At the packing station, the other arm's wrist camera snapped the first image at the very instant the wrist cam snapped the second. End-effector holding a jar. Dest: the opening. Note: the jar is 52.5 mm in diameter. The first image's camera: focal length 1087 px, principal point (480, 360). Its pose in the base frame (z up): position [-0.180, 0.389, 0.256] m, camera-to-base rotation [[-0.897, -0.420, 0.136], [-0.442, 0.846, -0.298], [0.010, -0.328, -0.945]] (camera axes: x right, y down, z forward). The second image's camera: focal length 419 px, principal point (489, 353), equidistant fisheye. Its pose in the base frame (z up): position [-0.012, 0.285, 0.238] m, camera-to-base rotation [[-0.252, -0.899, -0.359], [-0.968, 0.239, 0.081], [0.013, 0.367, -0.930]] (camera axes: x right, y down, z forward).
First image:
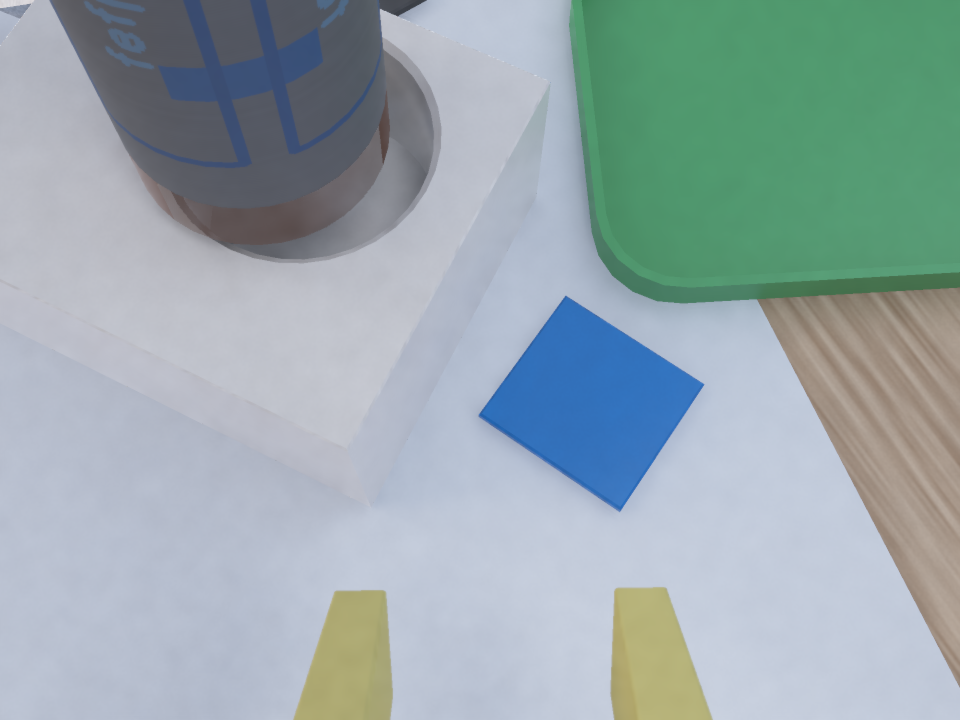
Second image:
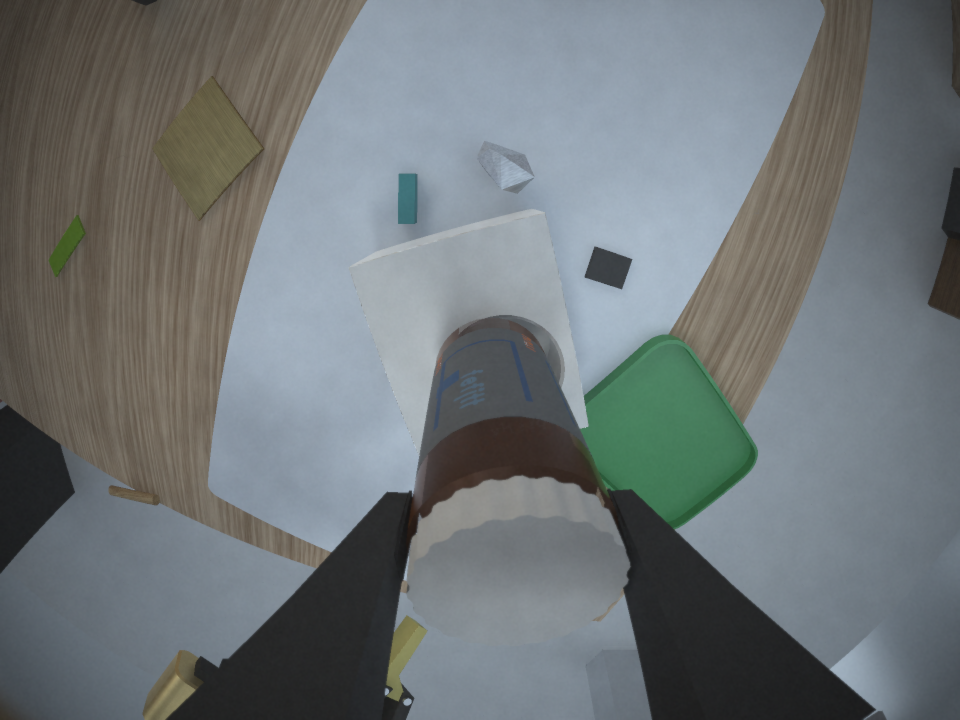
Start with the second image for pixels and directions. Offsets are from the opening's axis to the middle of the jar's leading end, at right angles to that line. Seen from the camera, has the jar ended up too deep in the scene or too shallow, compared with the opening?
Too shallow
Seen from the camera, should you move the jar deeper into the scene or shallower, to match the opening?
Deeper
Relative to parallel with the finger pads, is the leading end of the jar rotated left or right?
Left
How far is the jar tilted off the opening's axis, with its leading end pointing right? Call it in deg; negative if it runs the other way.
-2
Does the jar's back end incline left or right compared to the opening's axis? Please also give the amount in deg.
2° right
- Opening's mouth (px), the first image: (301, 135)
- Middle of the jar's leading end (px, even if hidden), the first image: (263, 136)
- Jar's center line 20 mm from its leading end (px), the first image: (247, 78)
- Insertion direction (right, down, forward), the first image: [-0.01, 0.33, 0.94]
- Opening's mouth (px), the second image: (504, 373)
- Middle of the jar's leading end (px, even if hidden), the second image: (491, 369)
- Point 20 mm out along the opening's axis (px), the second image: (506, 392)
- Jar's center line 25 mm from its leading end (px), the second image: (494, 393)
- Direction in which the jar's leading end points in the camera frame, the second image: [-0.05, -0.36, 0.93]
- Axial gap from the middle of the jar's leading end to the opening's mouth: 3.7 mm
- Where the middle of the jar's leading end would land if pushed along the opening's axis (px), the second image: (490, 366)
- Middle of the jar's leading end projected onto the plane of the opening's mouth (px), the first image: (267, 145)
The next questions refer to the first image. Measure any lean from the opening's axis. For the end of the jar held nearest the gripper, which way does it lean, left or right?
right
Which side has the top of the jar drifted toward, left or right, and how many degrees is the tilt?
Right, 2°
